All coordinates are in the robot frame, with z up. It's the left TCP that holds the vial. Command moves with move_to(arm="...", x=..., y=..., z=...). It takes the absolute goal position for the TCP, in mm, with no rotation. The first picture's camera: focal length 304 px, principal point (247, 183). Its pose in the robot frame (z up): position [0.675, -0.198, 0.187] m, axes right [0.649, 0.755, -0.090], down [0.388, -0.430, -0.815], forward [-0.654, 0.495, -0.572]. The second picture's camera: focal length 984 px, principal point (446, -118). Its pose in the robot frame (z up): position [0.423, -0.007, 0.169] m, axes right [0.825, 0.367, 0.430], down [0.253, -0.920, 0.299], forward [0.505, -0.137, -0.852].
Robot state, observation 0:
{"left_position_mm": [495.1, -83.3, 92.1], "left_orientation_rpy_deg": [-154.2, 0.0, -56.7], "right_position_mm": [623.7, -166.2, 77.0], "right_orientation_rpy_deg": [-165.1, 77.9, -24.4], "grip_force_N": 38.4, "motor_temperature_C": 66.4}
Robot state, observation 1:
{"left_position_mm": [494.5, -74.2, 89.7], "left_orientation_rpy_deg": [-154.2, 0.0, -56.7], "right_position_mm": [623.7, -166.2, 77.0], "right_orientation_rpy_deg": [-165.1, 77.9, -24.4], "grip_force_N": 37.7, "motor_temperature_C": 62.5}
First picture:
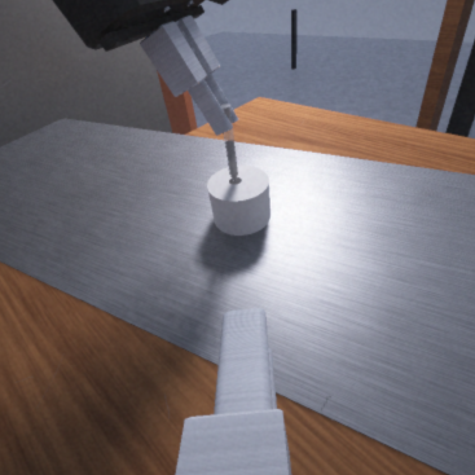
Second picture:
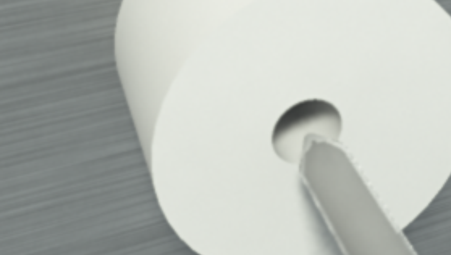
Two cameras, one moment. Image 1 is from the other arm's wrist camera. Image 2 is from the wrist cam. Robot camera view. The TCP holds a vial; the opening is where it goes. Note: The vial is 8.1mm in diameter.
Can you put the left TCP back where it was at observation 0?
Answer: move_to(arm="left", x=495.1, y=-83.3, z=92.1)

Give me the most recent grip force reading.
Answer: 37.7 N

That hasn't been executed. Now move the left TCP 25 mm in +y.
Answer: move_to(arm="left", x=494.5, y=-49.2, z=89.7)
